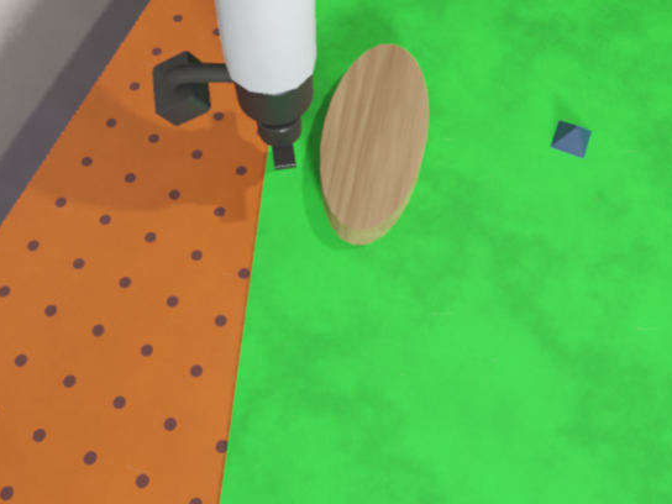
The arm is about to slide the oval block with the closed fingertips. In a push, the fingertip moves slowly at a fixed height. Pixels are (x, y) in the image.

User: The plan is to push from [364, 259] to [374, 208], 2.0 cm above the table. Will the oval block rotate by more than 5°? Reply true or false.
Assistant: false
